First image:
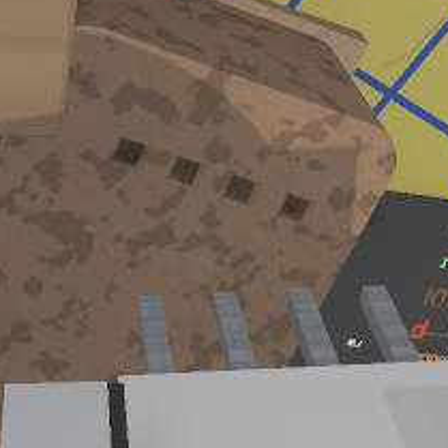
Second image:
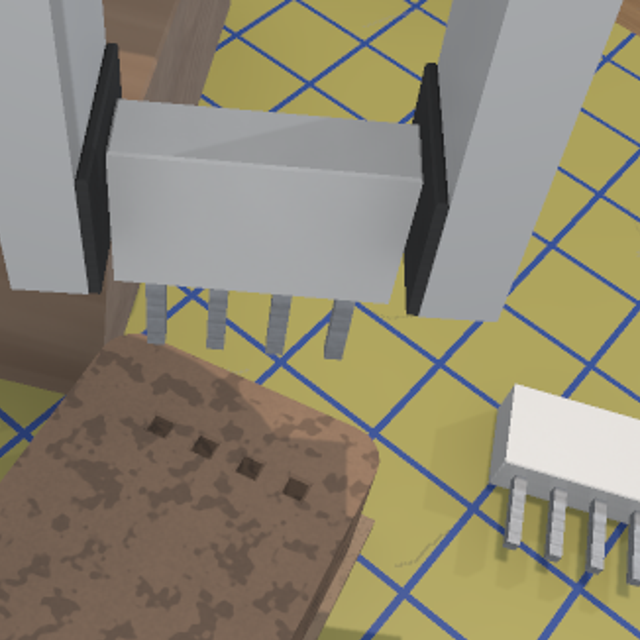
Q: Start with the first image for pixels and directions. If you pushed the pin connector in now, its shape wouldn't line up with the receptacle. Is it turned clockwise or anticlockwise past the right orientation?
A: It's turned anticlockwise past it.
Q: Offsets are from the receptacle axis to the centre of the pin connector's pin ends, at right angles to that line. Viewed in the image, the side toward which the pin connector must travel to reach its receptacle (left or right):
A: Left
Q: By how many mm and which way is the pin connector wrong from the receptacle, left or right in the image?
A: 1.2 mm right
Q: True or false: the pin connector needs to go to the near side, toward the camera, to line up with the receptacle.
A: False
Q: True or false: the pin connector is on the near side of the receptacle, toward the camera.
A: True
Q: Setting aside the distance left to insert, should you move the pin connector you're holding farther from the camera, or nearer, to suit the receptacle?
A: Farther
